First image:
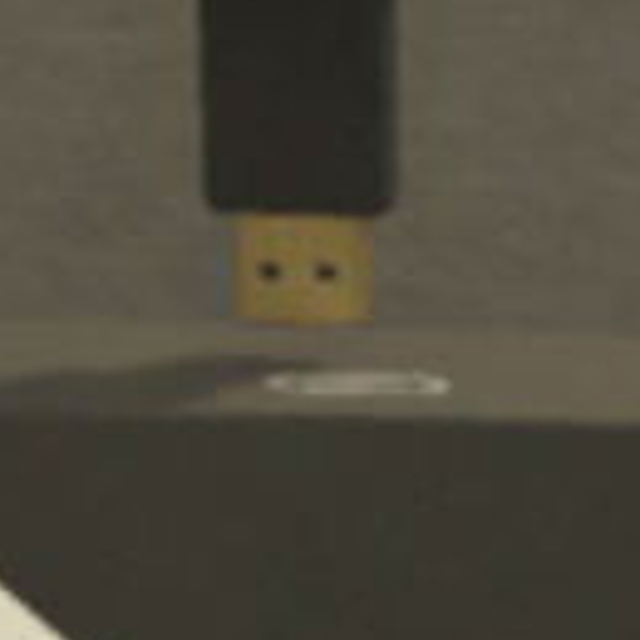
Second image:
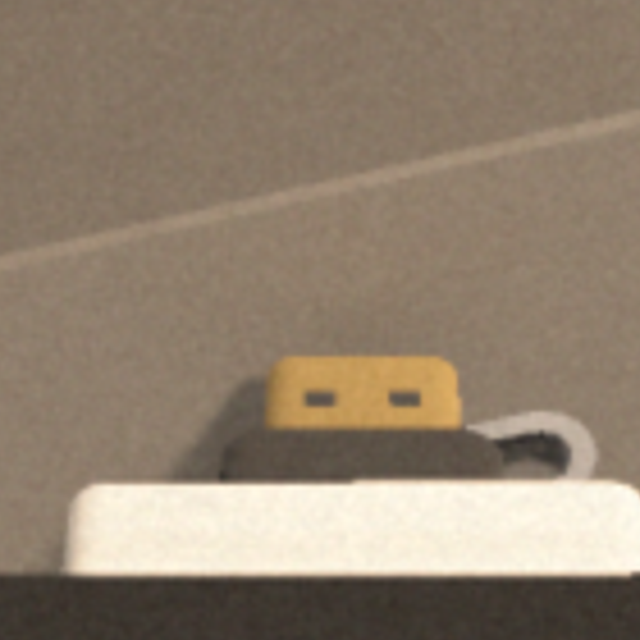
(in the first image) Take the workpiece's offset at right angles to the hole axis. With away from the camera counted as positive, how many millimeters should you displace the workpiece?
-8 mm
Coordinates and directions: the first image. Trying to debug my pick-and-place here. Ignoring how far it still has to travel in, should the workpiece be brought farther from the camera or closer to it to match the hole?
Closer
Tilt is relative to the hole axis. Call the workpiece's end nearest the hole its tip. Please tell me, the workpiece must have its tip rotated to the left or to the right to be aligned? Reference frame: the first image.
To the left.
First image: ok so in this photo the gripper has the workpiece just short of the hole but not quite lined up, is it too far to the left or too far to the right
too far to the left
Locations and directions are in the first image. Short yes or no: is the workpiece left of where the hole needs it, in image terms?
Yes
